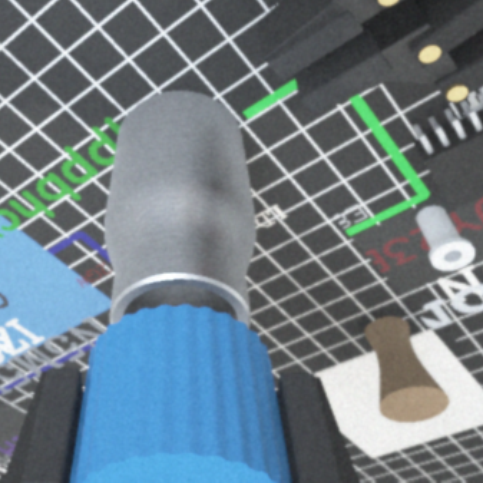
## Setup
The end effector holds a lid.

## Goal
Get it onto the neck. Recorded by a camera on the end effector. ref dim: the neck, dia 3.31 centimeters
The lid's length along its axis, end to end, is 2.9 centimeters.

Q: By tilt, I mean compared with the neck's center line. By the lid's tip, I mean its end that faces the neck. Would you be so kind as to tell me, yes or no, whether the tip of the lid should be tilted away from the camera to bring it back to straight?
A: No
